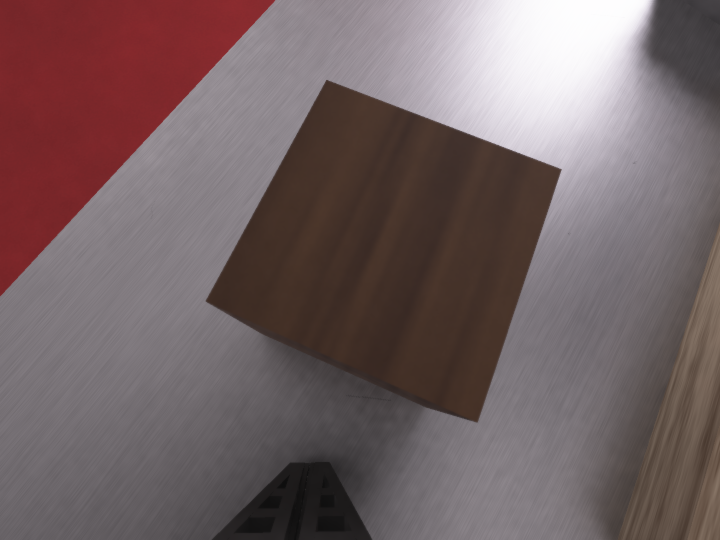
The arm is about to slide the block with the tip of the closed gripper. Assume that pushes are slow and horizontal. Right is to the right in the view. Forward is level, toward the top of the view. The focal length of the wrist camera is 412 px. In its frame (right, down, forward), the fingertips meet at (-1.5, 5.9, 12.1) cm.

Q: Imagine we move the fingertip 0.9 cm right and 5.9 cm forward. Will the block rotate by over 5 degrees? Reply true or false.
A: true
